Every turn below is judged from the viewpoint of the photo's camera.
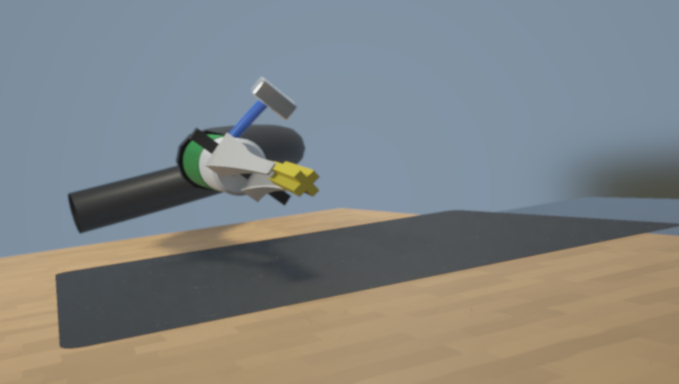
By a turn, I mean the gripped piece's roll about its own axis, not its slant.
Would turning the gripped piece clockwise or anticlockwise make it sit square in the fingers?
Anticlockwise
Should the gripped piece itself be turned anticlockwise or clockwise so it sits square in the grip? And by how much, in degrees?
10.0° anticlockwise
